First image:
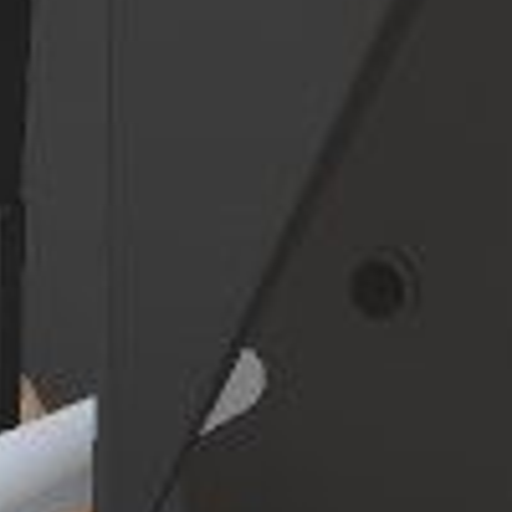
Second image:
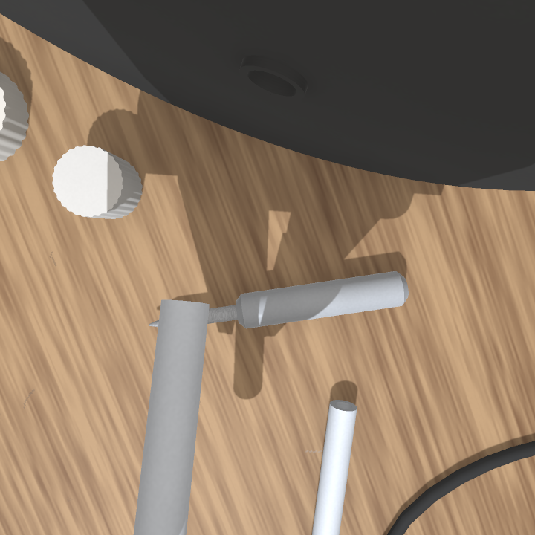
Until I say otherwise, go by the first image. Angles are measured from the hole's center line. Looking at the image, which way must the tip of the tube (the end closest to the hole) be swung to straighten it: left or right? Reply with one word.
right
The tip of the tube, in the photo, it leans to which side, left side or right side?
left
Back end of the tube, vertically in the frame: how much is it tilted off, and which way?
13°, up
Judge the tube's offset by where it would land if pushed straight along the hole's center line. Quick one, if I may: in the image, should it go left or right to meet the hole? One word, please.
right
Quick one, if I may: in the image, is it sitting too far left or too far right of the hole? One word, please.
left
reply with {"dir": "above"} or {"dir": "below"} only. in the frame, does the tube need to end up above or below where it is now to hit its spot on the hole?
{"dir": "above"}
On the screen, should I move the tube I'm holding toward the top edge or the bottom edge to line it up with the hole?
top
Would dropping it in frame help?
No
